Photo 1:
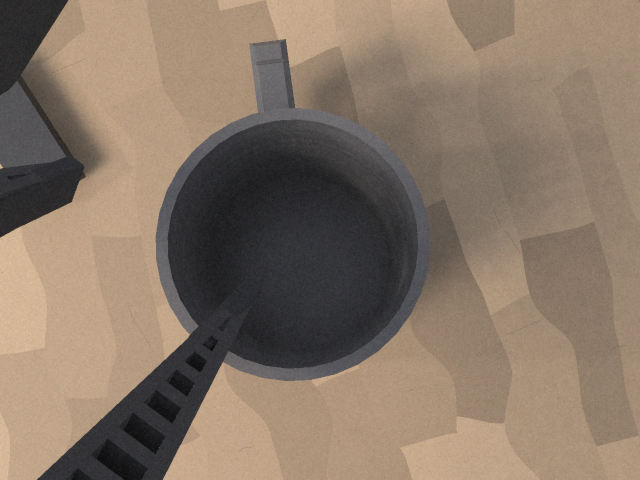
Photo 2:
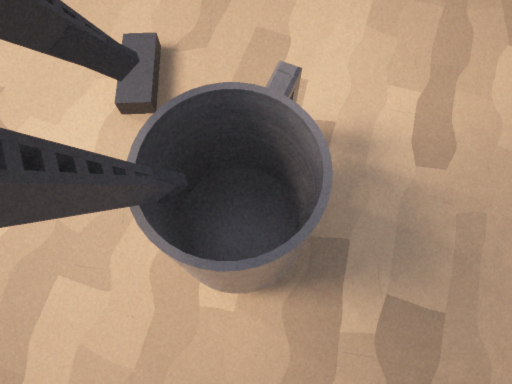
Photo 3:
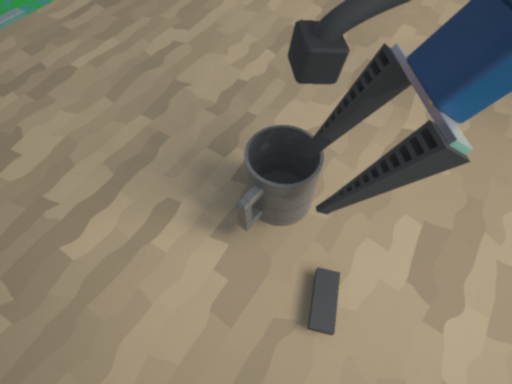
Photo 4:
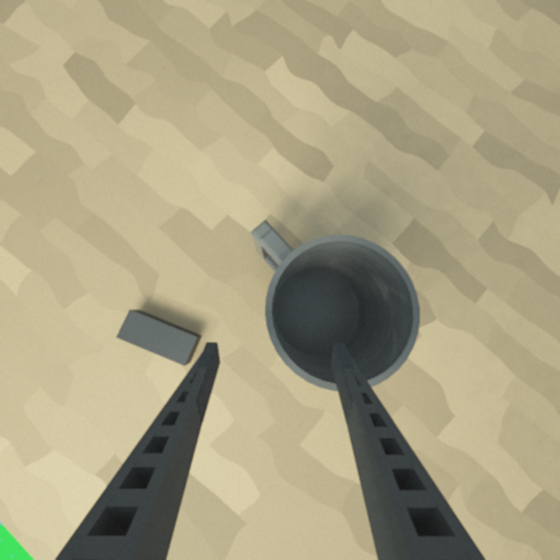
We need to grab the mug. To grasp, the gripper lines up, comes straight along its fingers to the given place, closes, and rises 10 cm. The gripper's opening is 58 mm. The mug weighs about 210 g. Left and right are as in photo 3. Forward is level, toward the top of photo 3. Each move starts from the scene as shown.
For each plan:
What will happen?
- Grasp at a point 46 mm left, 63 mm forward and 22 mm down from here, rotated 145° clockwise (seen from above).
It's held firmly, and lifts cleanly.
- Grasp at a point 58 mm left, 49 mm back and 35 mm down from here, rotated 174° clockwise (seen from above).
A finger hits the mug on the way in.
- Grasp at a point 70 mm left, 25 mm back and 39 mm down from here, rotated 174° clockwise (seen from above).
It slips out as the fingers close.
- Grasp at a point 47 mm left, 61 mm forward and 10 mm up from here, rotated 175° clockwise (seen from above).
The fingers miss it, and close on air.
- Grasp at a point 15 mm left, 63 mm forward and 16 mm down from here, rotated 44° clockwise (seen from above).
It's held firmly, and lifts cleanly.
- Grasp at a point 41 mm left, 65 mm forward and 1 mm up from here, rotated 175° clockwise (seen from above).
It's held firmly, and lifts cleanly.
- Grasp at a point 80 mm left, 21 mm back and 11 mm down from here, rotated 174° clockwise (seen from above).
The fingers miss it, and close on air.
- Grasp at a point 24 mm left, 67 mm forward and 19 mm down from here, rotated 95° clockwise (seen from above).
A finger hits the mug on the way in.
